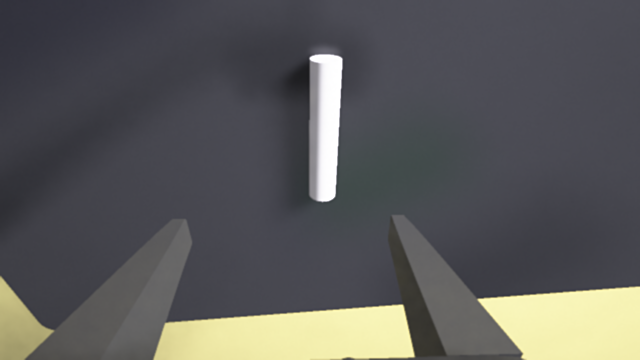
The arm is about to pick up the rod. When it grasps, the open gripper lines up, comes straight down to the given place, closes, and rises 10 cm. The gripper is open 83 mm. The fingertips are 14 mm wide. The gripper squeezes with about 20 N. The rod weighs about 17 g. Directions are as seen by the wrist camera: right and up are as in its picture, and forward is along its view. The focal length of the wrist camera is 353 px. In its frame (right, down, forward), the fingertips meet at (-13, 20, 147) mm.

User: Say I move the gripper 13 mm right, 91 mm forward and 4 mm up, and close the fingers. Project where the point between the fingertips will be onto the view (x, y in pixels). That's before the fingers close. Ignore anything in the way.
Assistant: (321, 204)

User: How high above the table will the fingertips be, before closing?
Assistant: 6 mm

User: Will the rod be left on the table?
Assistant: Yes

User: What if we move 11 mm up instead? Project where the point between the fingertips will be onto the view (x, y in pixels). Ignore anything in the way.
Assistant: (289, 202)

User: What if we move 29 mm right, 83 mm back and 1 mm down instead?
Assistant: (412, 297)

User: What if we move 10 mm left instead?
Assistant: (265, 228)

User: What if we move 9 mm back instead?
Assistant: (287, 231)

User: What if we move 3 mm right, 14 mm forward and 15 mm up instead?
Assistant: (299, 191)

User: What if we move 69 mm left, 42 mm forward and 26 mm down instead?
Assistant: (167, 266)

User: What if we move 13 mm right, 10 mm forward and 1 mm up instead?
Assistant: (321, 224)

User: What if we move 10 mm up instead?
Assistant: (289, 203)
